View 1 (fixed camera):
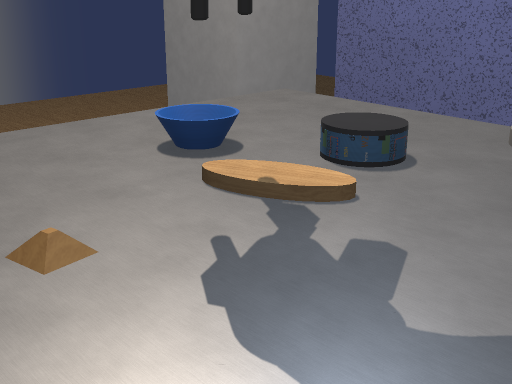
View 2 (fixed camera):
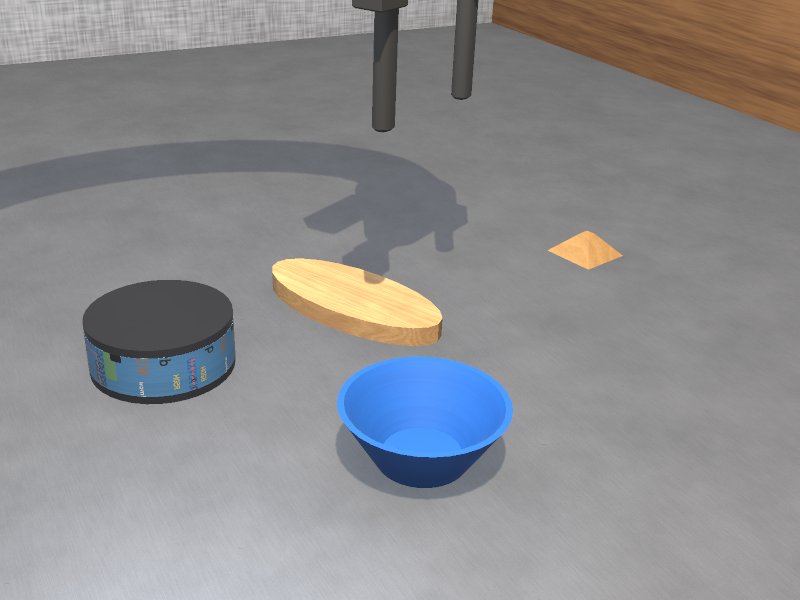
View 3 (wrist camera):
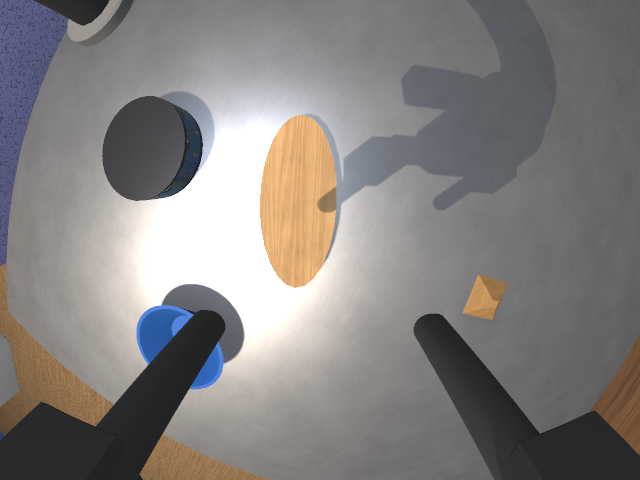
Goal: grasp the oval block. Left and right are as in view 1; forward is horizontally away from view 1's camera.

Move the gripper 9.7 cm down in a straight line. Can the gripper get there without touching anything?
Yes.
